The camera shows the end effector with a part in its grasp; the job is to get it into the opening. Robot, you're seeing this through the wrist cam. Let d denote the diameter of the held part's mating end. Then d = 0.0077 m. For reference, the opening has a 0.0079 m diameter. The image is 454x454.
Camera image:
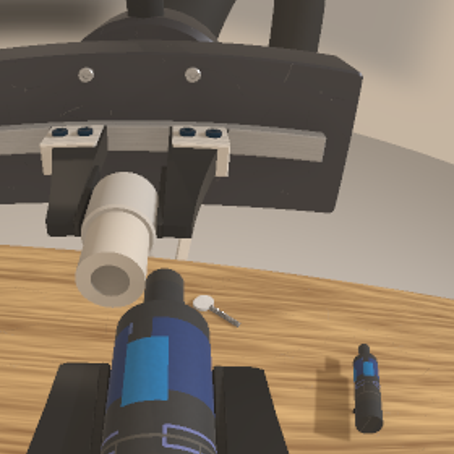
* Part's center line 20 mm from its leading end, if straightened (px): (162, 358)
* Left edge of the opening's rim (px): (90, 279)
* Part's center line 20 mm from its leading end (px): (162, 358)
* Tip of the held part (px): (164, 283)
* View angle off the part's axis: 38.9°
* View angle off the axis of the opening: 39.1°
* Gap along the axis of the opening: 0.2 mm
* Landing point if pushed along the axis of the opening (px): (164, 282)
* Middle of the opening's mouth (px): (110, 281)
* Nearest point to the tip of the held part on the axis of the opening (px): (110, 281)
